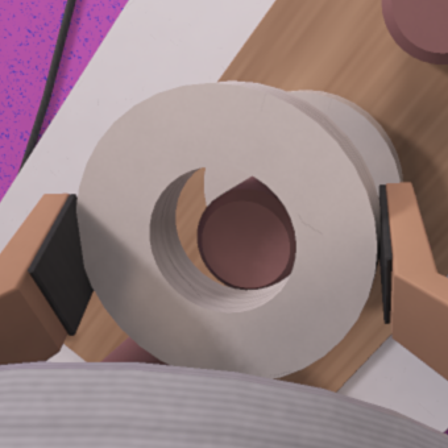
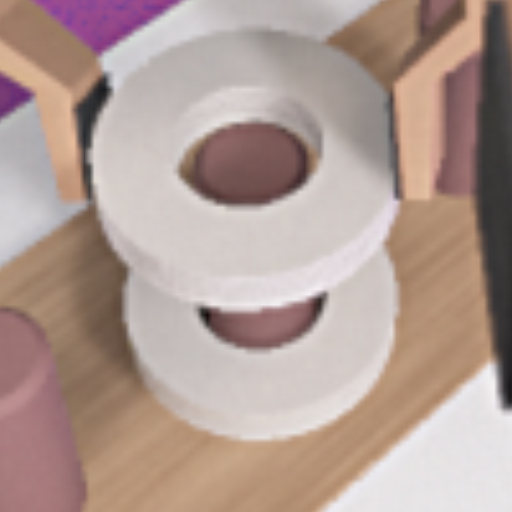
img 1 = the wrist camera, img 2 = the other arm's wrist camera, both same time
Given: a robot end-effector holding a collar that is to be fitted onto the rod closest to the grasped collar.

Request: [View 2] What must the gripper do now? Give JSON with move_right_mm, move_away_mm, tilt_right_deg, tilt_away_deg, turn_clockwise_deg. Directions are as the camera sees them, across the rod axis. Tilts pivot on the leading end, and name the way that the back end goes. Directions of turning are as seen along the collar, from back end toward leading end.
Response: {"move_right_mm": 0.5, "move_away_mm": 4.2, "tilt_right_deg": 0, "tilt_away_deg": 0, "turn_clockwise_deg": 0}
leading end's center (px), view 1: (241, 225)
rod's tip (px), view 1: (245, 245)
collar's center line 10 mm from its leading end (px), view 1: (222, 241)
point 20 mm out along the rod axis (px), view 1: (204, 284)
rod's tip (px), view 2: (251, 161)
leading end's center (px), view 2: (249, 179)
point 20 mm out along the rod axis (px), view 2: (245, 93)
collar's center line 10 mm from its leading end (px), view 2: (247, 146)
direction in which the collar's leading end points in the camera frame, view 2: [0.00, 0.68, 0.74]
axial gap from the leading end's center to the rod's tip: 0.2 mm
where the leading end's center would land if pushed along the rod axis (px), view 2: (249, 179)
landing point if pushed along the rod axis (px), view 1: (242, 224)
